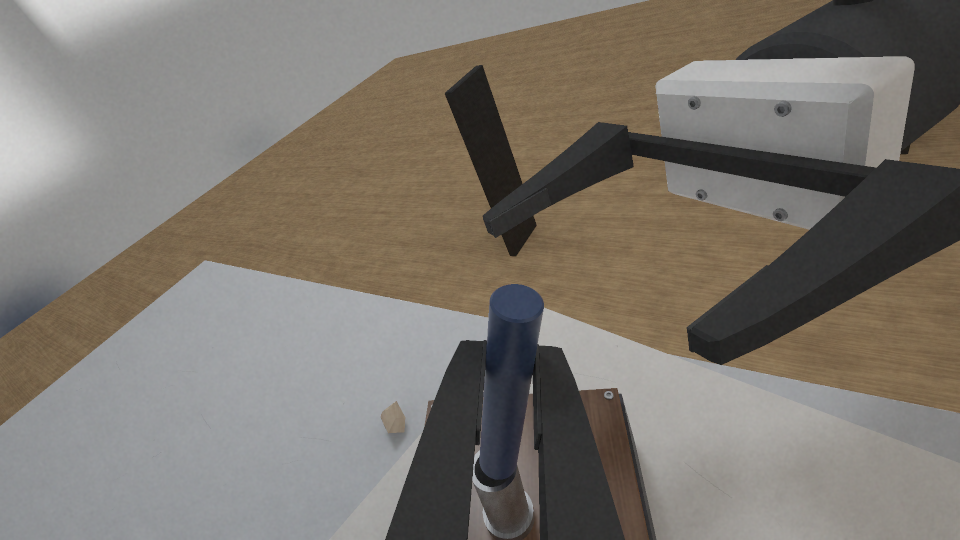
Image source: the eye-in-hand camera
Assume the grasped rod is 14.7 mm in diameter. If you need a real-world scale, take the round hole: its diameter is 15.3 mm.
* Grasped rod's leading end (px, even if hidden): (498, 461)
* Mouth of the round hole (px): (493, 467)
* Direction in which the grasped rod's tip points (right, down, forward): [-0.04, 0.76, 0.64]
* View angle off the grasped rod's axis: 27°
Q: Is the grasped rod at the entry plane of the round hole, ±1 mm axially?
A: No
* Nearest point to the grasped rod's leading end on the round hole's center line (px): (491, 461)
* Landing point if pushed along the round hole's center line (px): (500, 467)
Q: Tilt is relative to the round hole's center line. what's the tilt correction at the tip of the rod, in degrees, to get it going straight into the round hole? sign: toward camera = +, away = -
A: +5°
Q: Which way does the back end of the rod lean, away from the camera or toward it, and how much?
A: Toward the camera, 5 degrees.
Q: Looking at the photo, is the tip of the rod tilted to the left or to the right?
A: To the left.
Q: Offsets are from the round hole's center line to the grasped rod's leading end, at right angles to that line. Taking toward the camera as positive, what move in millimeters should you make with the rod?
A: -1.1 mm
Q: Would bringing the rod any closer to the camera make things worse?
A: Yes
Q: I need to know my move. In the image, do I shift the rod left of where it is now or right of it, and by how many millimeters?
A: Left of it, 2.6 mm
